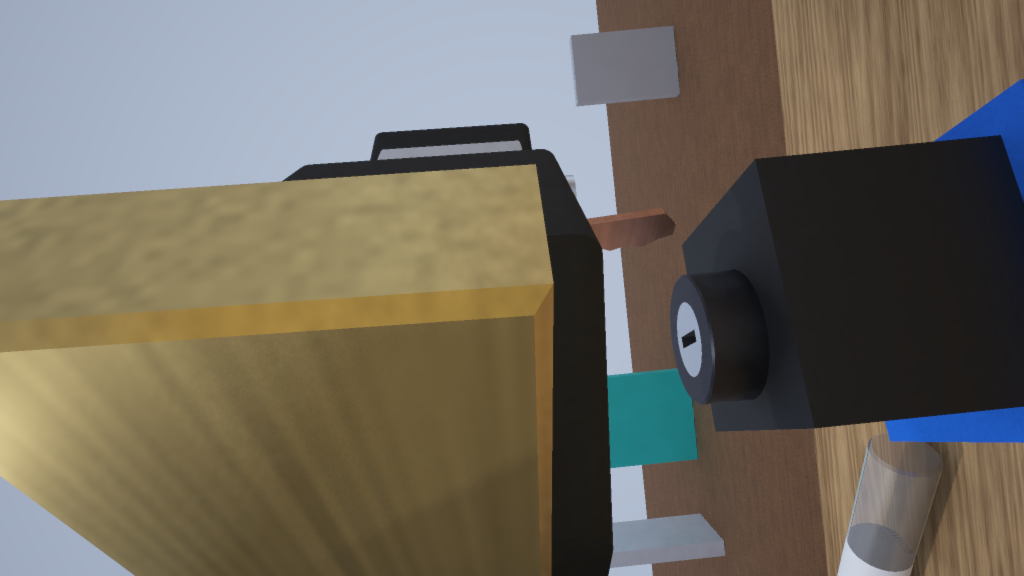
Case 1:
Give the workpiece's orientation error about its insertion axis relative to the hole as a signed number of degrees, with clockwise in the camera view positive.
-31°
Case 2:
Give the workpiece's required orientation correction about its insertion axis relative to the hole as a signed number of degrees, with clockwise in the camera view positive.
31°
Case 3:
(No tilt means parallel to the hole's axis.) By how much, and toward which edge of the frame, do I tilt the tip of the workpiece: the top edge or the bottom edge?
4° toward the bottom edge
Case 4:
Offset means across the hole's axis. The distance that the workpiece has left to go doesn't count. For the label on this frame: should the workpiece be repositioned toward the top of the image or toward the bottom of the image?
Bottom
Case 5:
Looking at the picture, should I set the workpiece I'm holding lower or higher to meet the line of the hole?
lower
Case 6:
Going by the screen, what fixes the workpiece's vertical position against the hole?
Bring it lower
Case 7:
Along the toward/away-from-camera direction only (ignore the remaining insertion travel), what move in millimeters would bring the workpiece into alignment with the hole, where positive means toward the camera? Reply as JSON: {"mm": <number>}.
{"mm": 2}
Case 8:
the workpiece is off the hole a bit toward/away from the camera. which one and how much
away, 2 mm
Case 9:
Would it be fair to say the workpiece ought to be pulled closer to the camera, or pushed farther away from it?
pulled
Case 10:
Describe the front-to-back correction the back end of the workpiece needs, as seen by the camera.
Leaning away from the camera
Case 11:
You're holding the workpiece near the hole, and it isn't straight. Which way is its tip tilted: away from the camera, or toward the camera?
away
